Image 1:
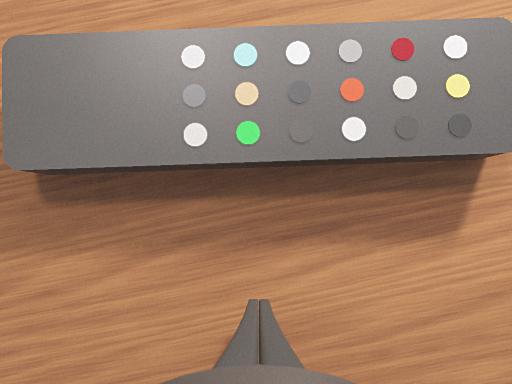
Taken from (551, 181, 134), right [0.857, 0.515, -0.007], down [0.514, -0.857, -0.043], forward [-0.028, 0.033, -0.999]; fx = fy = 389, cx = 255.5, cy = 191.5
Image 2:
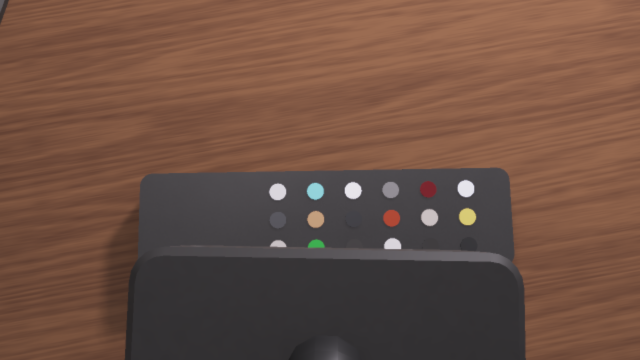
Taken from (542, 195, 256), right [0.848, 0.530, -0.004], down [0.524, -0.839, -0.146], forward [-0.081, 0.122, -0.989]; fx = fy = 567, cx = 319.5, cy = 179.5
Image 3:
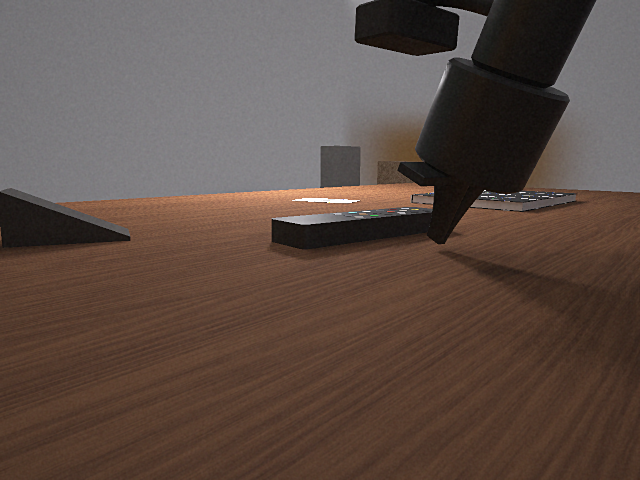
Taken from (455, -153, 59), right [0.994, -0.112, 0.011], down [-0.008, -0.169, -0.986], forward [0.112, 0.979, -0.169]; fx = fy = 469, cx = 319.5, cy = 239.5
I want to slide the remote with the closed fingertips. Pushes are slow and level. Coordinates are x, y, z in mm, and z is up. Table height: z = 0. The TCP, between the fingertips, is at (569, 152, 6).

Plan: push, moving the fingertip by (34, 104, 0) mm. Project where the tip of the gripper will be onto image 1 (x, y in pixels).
(508, 95)

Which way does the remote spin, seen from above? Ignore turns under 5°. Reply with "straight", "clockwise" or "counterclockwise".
counterclockwise

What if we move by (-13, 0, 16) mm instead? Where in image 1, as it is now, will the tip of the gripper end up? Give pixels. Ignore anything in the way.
(218, 303)
